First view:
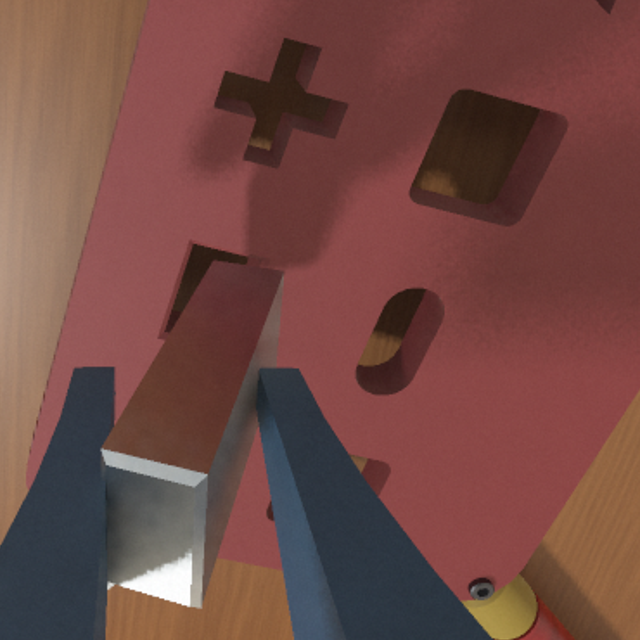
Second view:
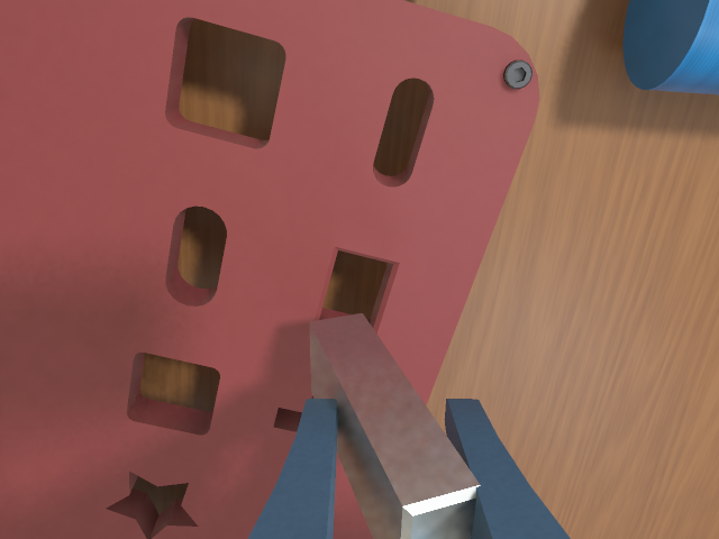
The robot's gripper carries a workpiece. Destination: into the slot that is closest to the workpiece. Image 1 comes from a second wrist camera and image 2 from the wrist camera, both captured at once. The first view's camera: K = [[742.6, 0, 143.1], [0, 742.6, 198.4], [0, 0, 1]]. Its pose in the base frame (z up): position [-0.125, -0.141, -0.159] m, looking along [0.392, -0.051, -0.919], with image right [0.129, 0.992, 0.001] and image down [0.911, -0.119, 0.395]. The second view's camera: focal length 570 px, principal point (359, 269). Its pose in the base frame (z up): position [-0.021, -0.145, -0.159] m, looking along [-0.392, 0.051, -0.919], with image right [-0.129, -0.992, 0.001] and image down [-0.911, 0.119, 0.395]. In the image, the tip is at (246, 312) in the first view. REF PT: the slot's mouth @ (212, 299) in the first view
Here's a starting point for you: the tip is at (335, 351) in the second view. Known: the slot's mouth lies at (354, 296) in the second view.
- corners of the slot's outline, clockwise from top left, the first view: (193, 246), (262, 262), (230, 350), (164, 335)
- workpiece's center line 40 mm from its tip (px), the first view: (150, 534)
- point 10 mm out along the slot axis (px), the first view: (218, 338)
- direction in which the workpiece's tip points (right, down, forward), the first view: [0.32, -0.33, 0.89]
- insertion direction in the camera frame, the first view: [0.00, -0.40, 0.92]
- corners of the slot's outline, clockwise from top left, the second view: (337, 252), (393, 265), (370, 338), (317, 325)
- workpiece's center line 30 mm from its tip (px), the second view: (404, 479)
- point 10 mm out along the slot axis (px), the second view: (354, 322)
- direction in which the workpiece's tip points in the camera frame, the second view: [-0.33, -0.42, 0.85]
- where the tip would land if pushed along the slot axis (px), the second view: (337, 319)
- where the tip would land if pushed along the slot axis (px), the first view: (236, 270)
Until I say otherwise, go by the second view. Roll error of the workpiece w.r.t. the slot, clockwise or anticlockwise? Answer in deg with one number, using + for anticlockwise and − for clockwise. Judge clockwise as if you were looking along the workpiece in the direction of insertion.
15
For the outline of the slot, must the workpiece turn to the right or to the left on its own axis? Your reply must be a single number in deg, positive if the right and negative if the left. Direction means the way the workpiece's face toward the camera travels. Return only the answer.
15
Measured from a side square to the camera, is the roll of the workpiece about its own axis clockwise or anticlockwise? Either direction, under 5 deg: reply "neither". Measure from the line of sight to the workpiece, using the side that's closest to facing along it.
clockwise
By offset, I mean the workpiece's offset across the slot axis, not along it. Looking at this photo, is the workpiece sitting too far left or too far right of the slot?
It's sitting too far left.
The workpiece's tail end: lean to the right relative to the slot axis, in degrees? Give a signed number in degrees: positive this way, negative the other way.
19
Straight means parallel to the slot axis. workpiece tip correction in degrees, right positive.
19
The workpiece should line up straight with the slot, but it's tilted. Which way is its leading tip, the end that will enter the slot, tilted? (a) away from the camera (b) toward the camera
b
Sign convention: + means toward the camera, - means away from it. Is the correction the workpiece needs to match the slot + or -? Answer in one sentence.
The correction is +.
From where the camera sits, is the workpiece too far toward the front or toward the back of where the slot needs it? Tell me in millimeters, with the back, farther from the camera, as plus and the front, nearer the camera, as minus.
+5.0 mm
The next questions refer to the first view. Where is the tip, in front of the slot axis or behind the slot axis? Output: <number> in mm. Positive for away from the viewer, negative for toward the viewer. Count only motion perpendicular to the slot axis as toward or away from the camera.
-4.0
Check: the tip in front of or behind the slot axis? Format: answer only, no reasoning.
in front
